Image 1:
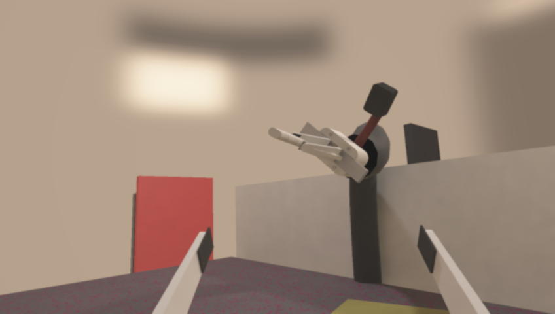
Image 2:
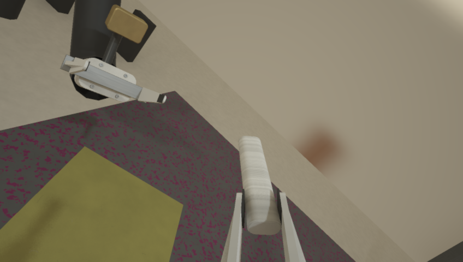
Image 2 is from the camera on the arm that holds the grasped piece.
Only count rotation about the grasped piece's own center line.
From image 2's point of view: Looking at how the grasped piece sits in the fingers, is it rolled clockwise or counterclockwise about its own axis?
clockwise

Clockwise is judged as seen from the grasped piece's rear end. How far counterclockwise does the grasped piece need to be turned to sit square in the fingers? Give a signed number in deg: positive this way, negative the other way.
10.6

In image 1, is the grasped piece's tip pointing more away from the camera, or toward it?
toward

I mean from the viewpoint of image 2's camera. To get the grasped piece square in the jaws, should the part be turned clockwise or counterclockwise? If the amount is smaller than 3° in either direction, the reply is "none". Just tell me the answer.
counterclockwise

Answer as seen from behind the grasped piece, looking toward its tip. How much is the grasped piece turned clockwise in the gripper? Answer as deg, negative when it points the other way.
10.6
